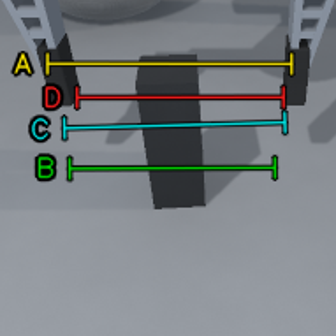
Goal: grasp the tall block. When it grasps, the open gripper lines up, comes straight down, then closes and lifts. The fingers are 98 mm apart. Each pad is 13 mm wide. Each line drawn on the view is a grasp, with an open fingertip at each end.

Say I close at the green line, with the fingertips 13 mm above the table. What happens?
It's held firmly, and lifts cleanly.
